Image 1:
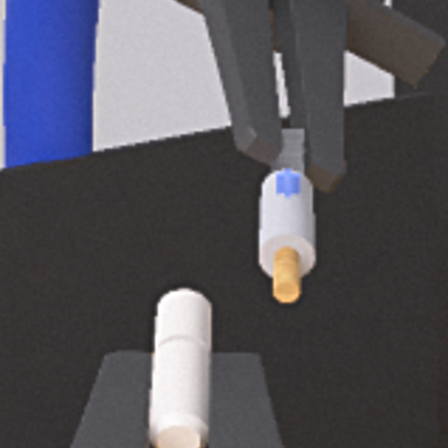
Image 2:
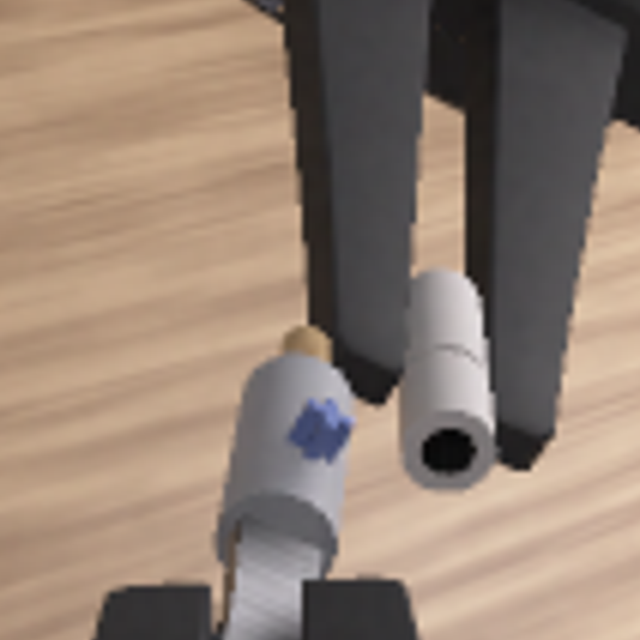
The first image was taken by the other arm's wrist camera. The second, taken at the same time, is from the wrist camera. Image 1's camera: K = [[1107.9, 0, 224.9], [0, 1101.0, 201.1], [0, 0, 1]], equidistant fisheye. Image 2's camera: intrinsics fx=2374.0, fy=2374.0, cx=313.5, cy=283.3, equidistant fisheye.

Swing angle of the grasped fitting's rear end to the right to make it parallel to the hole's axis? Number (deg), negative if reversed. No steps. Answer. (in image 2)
3
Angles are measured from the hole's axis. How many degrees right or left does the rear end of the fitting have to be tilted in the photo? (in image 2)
3° right.
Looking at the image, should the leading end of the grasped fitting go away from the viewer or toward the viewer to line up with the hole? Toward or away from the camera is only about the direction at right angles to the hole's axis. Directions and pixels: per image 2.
away
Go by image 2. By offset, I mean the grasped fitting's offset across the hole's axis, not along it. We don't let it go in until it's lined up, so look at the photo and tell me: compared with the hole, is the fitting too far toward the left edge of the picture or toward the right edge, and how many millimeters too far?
Toward the left edge, 11.4 mm
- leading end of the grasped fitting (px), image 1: (286, 292)
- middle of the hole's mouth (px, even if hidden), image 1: (184, 311)
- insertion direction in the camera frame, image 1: [0.00, 0.54, -0.84]
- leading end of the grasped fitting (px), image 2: (305, 346)
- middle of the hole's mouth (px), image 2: (448, 451)
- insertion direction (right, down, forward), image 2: [0.01, -0.45, 0.89]
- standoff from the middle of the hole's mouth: 0.3 mm
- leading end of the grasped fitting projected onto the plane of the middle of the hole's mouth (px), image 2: (305, 344)
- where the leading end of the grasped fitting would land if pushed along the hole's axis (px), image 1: (286, 293)
